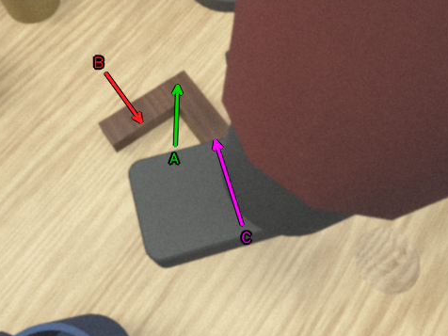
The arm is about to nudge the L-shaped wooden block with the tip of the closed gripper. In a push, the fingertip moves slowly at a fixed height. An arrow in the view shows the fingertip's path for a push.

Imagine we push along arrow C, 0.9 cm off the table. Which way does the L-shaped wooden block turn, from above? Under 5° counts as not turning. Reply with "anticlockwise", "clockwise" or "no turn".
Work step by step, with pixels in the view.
The push goes from (242, 224) to (215, 141).
In the view, it goes mostly up.
The center of mass is at (179, 121).
The push's line passes right of the center of mass.
Pushing up, right of the center of mass, turns it counterclockwise.
Answer: anticlockwise
